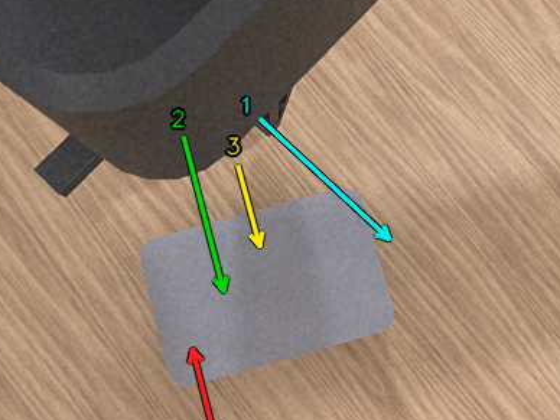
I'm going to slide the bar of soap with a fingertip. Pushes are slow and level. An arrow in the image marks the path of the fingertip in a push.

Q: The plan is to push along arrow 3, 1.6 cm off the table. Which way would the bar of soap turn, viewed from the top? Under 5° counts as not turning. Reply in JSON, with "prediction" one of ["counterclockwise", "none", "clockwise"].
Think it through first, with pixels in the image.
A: The push goes from (238, 166) to (259, 245).
In the image, it goes mostly down.
The center of mass is at (267, 285).
The push's line passes through the center of mass.
Pushing down, through the center of mass, slides it with almost no turn.
Answer: {"prediction": "none"}
